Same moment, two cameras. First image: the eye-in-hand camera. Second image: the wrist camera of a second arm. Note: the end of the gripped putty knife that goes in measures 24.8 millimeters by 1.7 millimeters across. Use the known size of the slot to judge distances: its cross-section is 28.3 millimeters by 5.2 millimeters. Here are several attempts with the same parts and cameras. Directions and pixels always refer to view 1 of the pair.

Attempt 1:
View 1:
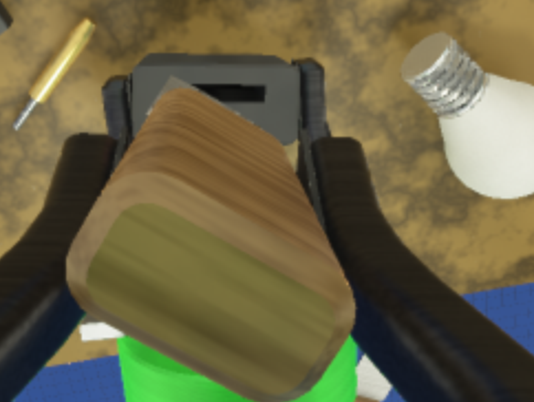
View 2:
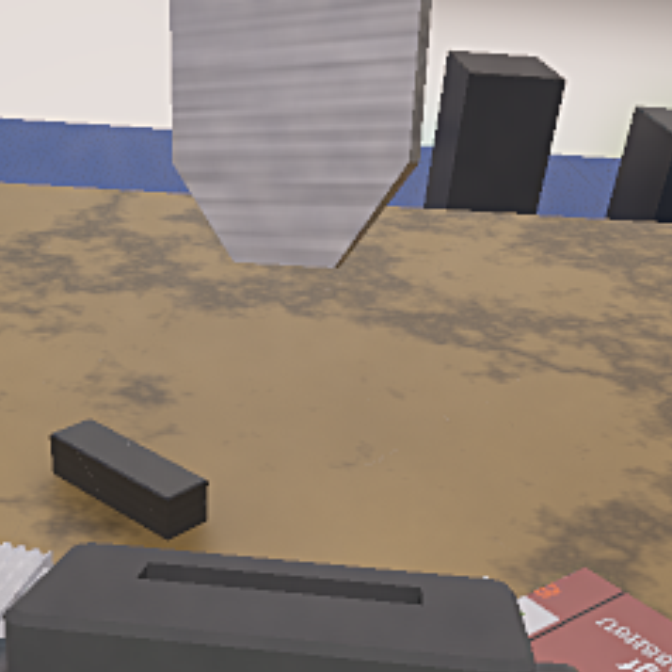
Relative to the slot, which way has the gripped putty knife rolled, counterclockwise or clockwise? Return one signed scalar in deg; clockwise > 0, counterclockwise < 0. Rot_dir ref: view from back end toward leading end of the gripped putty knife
+29.6
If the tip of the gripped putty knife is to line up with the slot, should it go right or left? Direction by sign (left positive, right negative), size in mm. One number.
-1.4
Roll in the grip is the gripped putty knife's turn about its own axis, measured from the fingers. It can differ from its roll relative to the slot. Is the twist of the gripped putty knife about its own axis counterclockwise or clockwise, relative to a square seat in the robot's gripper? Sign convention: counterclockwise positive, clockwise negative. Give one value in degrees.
-29.6
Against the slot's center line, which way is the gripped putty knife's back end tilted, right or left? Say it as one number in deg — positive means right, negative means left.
-1.8
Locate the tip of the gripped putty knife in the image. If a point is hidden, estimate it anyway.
(214, 100)
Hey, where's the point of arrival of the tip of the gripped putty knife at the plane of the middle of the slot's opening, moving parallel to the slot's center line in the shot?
(211, 88)

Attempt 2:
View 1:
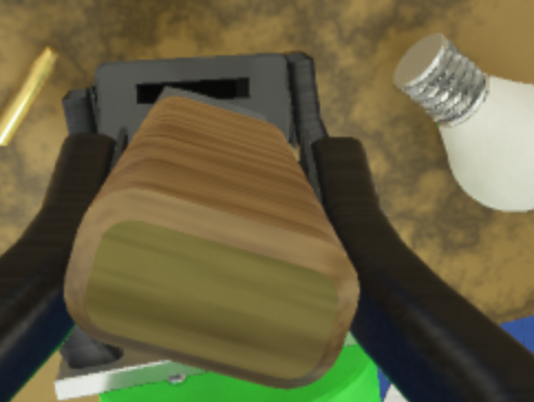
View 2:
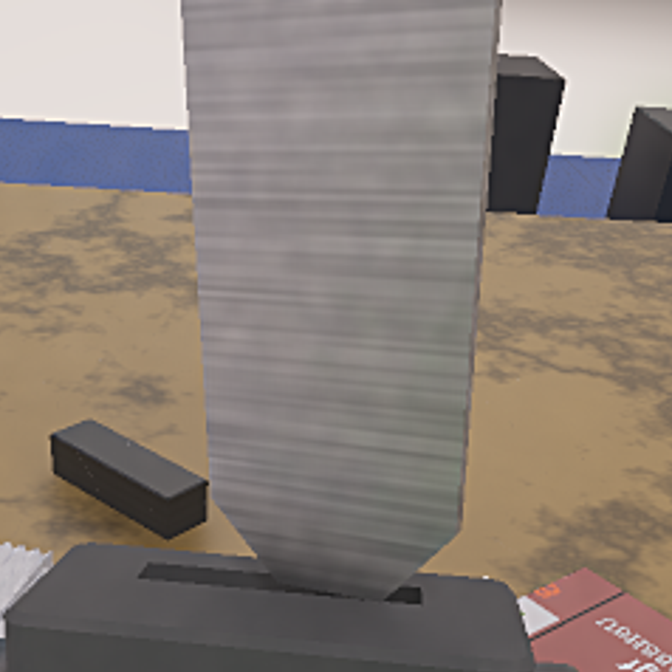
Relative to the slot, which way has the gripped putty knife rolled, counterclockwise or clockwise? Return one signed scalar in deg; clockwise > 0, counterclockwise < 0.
+19.8
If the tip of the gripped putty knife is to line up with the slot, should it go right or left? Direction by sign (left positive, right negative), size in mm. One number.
+5.3
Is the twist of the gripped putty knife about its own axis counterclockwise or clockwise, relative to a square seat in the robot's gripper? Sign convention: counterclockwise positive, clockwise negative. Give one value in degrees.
-15.8
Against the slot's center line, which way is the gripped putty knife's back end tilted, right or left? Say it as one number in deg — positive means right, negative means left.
-3.5
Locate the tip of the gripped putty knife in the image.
(214, 100)
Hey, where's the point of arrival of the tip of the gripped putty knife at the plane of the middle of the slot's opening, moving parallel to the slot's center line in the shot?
(214, 100)

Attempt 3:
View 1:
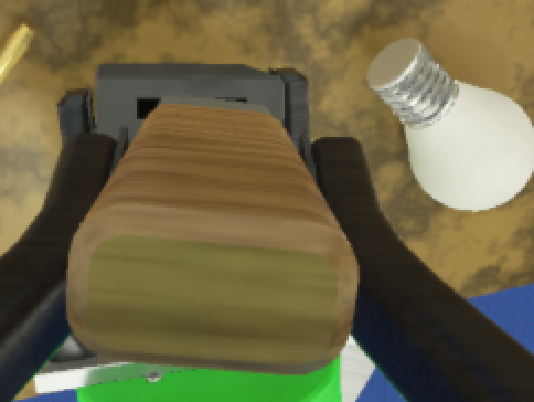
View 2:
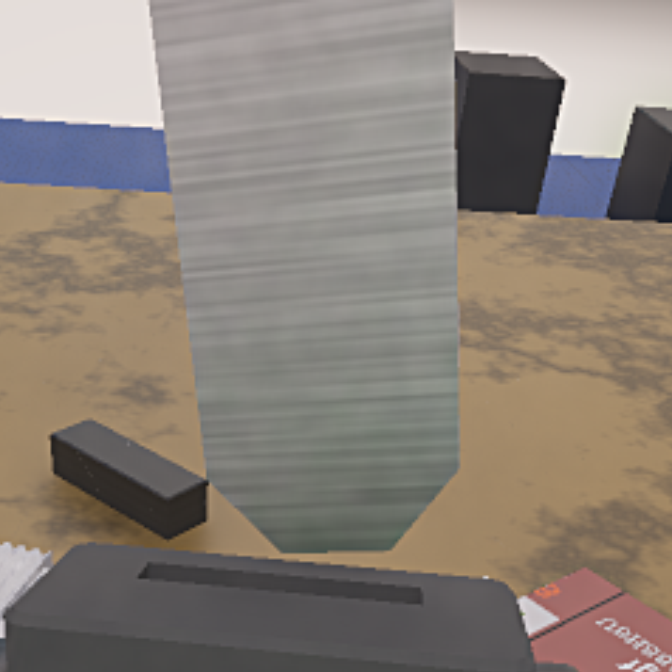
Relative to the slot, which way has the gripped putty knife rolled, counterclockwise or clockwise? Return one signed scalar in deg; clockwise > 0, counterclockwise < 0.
+4.9
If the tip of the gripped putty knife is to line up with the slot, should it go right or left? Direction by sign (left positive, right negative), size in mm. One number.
+5.2
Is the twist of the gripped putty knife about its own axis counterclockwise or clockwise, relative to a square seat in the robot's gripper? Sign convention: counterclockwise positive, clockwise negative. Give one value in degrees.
-4.9
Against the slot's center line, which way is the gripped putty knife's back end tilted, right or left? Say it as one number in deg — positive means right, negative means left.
-8.4
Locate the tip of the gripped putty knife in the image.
(214, 100)
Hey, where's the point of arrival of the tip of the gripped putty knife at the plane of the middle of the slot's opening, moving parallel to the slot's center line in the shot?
(212, 99)
